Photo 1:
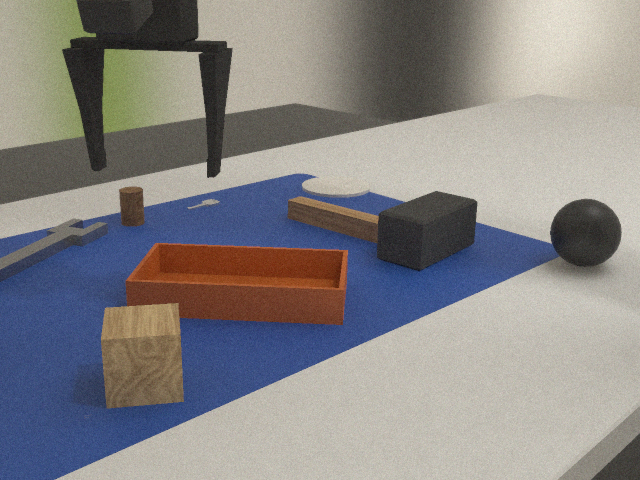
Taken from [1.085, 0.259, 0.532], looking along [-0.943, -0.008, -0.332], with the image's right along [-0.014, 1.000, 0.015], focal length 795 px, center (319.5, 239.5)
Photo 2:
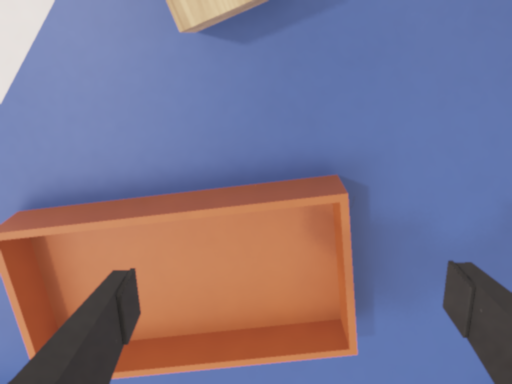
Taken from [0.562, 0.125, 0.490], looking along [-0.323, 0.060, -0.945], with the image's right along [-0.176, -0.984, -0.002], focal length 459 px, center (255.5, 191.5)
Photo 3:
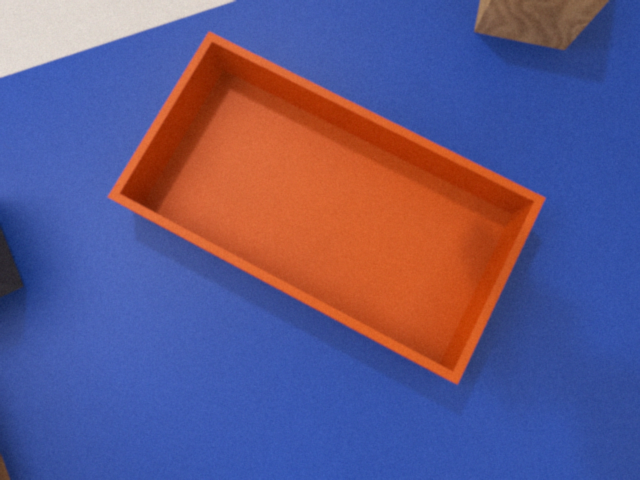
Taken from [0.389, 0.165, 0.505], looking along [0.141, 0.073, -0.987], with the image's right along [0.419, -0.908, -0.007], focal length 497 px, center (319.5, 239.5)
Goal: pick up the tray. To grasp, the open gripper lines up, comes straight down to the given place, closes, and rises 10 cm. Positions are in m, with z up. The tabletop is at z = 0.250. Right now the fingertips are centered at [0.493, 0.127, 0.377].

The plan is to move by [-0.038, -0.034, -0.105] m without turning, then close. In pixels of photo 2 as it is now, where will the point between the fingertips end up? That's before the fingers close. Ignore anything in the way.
[351, 233]

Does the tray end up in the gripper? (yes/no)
yes

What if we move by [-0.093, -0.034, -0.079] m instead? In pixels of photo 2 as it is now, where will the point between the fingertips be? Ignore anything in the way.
[374, 353]

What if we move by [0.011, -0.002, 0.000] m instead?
[291, 251]
